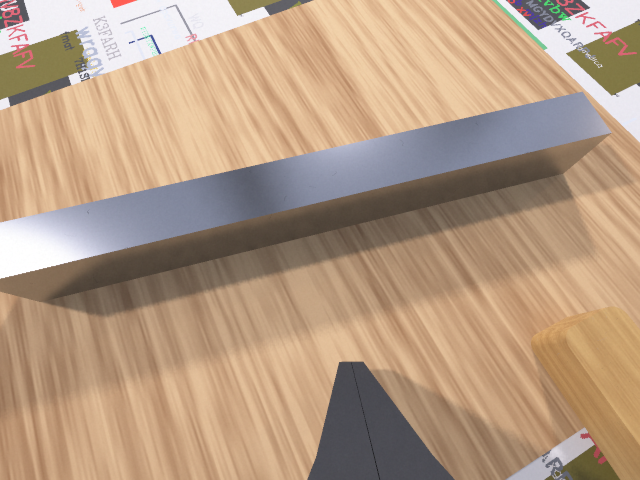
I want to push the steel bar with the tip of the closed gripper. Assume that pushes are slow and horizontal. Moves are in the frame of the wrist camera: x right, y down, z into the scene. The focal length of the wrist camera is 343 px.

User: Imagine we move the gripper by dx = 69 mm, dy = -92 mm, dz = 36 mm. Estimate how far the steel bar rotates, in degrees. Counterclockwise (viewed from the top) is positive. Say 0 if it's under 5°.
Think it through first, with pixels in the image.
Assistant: The push goes from (350, 366) to (489, 144).
In the image, it goes mostly up.
The center of mass is at (311, 196). Projected to the push's height, it's at (312, 202).
The push's line passes right of the center of mass.
Pushing up, right of the center of mass, turns it counterclockwise.
Answer: 8

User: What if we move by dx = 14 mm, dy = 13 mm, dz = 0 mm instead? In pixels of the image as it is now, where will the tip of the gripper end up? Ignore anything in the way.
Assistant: (388, 402)

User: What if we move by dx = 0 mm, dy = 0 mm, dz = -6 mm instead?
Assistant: (352, 373)

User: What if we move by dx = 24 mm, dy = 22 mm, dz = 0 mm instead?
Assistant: (415, 425)
